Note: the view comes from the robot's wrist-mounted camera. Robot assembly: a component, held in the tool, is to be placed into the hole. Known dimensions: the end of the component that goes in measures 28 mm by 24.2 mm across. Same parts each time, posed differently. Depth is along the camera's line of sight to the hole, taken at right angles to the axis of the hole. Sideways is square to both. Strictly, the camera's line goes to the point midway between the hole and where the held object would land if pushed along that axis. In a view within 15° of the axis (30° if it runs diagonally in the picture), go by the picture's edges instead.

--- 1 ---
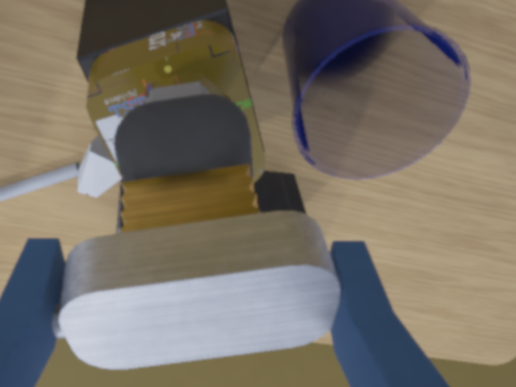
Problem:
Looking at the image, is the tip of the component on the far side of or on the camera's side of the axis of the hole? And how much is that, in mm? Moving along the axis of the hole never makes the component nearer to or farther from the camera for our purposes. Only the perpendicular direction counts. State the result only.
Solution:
camera's side, 5.3 mm
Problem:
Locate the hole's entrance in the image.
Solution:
x=184, y=113

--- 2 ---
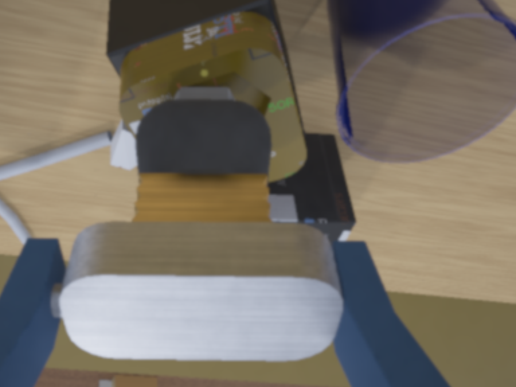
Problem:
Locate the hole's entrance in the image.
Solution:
x=221, y=113

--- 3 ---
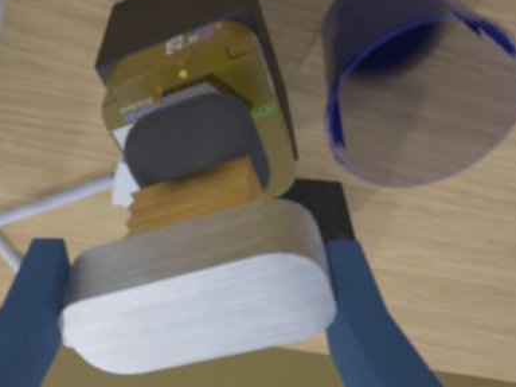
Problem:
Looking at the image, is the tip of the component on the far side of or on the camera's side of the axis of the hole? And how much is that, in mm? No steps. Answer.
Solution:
far side, 0.1 mm
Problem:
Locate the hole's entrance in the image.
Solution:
x=203, y=120

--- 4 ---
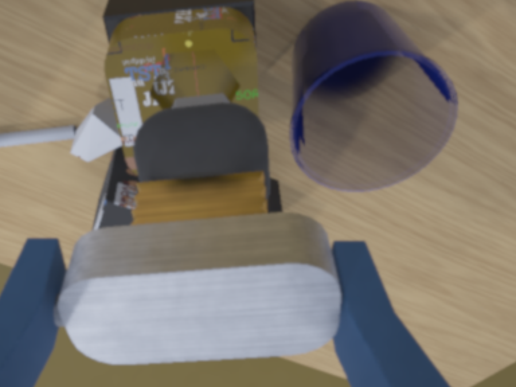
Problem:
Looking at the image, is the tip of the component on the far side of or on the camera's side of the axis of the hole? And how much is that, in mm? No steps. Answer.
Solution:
camera's side, 0.7 mm
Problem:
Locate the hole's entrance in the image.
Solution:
x=194, y=89

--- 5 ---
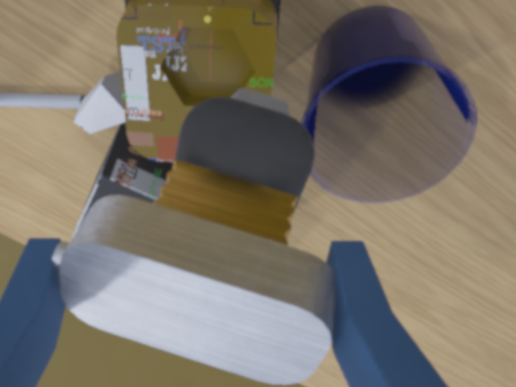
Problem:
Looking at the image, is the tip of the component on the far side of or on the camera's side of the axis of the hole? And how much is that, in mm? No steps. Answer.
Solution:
far side, 4.7 mm
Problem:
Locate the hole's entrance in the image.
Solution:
x=207, y=69

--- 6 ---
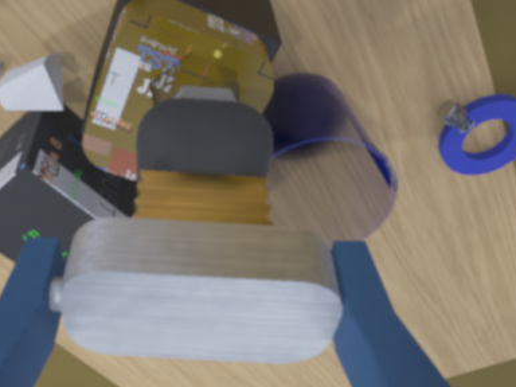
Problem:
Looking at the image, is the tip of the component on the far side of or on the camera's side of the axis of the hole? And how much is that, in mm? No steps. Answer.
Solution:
far side, 1.5 mm
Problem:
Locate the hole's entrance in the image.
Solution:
x=195, y=100

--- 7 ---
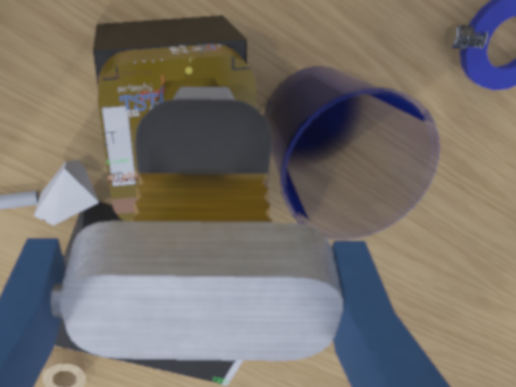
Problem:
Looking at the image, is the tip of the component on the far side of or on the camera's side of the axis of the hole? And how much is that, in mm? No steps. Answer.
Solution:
camera's side, 3.1 mm
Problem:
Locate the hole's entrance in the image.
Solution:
x=191, y=121

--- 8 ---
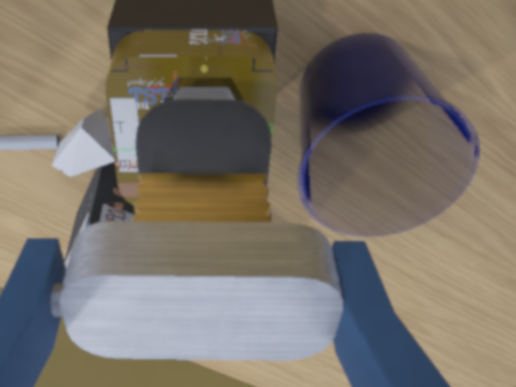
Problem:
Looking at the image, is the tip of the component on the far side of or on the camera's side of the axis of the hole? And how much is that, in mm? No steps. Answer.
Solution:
0.0 mm
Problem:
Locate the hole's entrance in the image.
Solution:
x=203, y=118
